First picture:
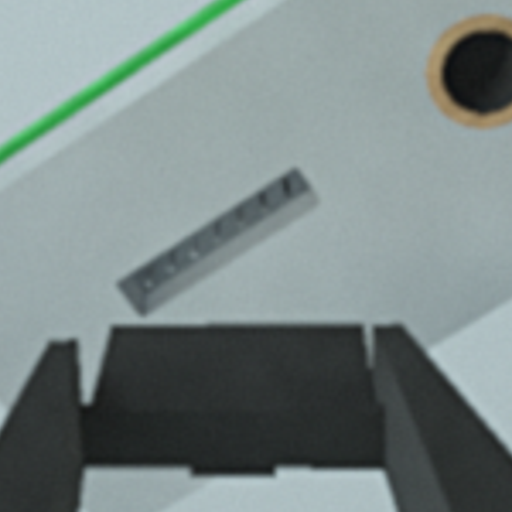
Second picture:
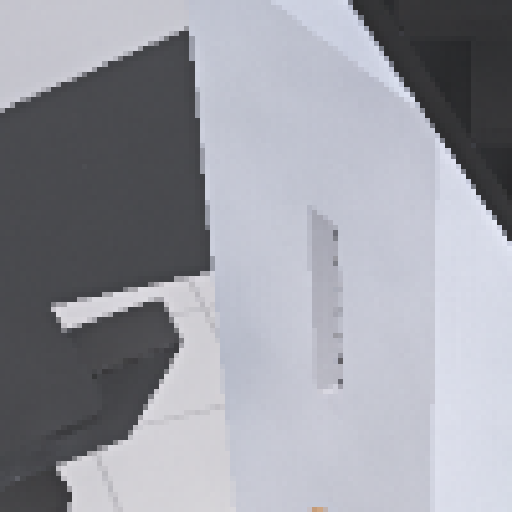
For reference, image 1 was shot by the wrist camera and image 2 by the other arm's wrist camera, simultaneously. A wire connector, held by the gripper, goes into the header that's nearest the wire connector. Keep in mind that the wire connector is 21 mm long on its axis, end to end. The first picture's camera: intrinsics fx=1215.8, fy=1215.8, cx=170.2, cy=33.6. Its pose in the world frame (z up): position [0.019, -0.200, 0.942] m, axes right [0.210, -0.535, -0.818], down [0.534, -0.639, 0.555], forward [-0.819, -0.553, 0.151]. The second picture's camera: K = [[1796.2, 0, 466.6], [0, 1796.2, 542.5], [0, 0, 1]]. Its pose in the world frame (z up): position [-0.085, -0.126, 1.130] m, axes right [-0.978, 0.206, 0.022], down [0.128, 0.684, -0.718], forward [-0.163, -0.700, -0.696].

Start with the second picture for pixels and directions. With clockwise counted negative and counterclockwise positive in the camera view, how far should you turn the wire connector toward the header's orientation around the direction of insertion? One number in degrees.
+32°
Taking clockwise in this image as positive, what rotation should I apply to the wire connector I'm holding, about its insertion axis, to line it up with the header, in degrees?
-32°
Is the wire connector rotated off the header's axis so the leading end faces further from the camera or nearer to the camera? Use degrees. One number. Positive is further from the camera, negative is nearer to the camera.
+2
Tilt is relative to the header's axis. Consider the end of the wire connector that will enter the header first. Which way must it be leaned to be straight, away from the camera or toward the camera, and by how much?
Toward the camera, 2°
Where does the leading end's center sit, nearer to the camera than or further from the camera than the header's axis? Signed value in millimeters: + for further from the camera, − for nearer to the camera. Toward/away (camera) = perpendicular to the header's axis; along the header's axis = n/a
+3.1
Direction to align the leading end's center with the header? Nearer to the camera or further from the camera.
Nearer
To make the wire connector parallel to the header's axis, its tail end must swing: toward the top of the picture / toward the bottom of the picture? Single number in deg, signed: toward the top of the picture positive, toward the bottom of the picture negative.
-2
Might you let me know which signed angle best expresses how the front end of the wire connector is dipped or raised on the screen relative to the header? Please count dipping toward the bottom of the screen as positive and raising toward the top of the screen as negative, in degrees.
+2°
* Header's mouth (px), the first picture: [217, 243]
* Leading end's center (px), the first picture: [236, 346]
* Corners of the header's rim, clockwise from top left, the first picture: [113, 283], [296, 165], [323, 203], [141, 319]
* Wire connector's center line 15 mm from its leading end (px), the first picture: [233, 409]
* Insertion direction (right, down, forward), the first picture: [0.03, -0.21, 0.98]
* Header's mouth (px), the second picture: [326, 316]
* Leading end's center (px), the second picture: [144, 371]
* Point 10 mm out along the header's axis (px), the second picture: [264, 342]
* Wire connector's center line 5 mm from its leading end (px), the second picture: [110, 383]
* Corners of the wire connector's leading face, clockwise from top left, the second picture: [161, 295], [185, 341], [129, 439], [108, 398]
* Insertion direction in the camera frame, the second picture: [0.80, -0.40, 0.44]
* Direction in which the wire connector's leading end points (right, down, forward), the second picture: [0.80, -0.36, 0.48]
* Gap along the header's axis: 26.2 mm
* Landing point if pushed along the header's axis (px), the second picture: [310, 303]
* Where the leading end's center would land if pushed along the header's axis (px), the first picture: [233, 264]
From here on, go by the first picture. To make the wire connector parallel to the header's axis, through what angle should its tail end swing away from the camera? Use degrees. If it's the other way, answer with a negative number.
-2
